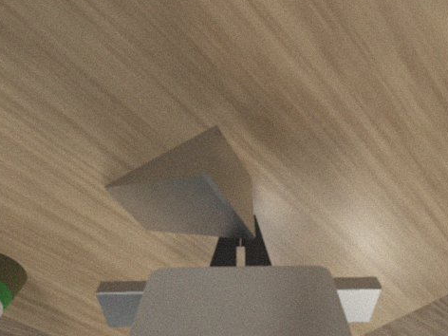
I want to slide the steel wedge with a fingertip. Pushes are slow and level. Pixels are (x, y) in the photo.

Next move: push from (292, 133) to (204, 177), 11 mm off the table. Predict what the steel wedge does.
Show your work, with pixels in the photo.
In the photo, it goes mostly left.
The center of mass is at (189, 189). Projected to the push's height, it's at (191, 183).
The push's line passes through the center of mass.
Pushing left, through the center of mass, slides it with almost no turn.
Answer: It slides along with almost no turn.
